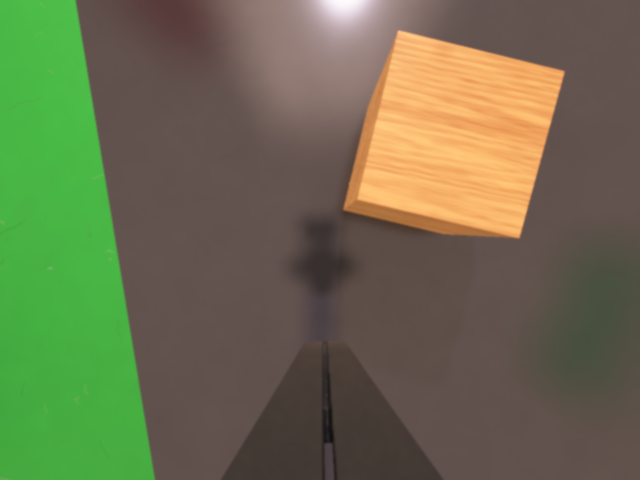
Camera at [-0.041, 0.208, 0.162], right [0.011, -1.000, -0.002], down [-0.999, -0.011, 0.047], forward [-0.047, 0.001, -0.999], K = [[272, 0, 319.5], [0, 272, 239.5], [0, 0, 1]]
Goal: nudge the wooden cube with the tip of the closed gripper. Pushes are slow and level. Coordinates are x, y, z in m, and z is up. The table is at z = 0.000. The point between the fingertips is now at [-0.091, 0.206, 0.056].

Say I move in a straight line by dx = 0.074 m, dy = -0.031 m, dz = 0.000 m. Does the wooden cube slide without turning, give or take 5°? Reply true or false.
false
